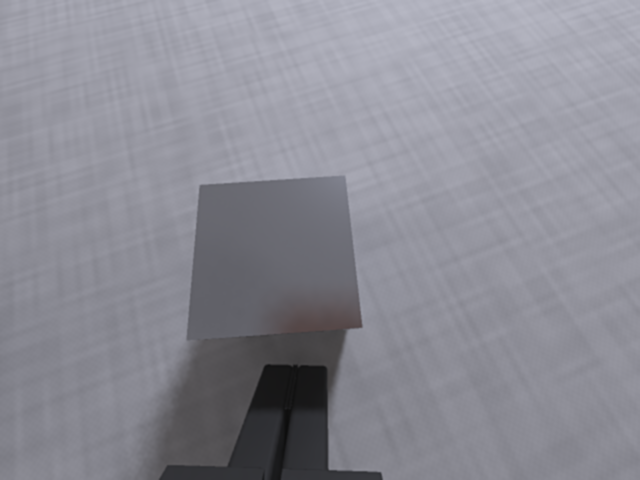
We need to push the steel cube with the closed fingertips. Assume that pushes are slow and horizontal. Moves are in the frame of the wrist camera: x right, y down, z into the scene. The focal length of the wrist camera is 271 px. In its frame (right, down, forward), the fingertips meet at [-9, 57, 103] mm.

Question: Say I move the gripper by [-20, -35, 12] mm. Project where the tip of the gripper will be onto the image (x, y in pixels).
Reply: [251, 292]

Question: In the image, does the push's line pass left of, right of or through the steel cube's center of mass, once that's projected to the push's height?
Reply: Left of it

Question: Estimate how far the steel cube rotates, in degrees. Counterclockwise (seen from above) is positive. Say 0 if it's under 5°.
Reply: -20

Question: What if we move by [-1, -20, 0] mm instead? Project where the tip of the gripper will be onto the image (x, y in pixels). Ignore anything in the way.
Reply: [293, 337]

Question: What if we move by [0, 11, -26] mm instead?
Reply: [287, 478]
